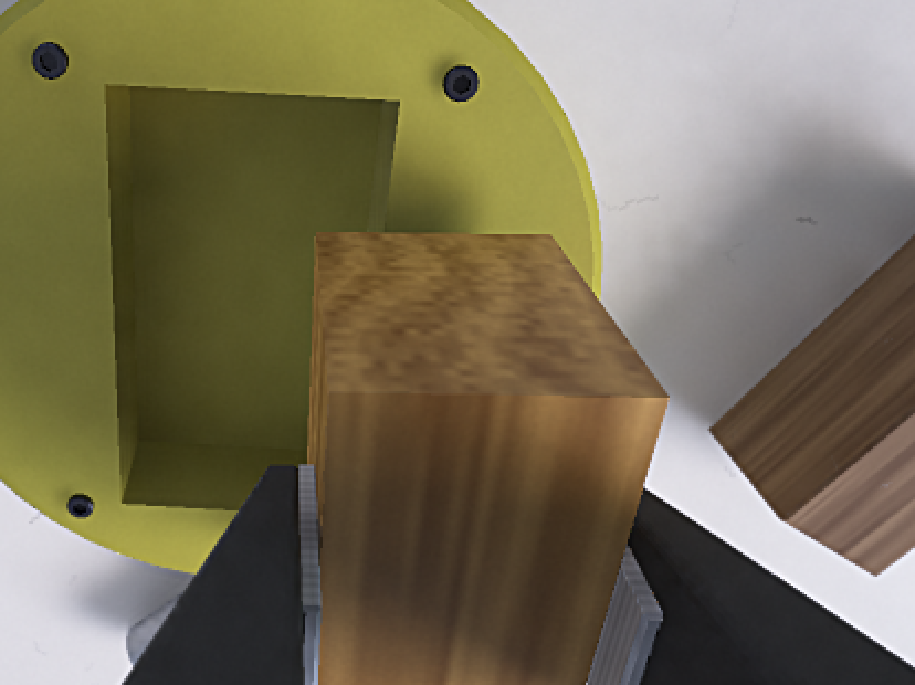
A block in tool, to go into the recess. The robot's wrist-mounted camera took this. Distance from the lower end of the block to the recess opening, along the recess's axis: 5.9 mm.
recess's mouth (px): [242, 328]
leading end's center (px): [411, 425]
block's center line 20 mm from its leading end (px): [432, 516]
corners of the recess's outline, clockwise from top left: [104, 84], [400, 100], [348, 516], [121, 504]
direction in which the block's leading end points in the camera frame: [0.03, -0.50, 0.87]
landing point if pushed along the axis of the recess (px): [406, 403]
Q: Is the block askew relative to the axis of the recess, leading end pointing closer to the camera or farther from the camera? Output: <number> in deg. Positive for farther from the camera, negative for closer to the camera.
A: -1
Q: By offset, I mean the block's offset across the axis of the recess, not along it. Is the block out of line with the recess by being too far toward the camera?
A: No
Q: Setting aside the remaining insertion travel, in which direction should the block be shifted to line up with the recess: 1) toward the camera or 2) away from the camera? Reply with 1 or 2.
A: 1
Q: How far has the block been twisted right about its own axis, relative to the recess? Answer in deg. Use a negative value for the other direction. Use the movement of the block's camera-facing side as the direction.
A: -3
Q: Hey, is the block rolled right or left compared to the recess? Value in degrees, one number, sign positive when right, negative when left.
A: -3
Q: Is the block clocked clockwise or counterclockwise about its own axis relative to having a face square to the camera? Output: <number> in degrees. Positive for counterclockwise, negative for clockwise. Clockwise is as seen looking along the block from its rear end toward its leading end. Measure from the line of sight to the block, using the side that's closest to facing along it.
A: -16
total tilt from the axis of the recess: 1°
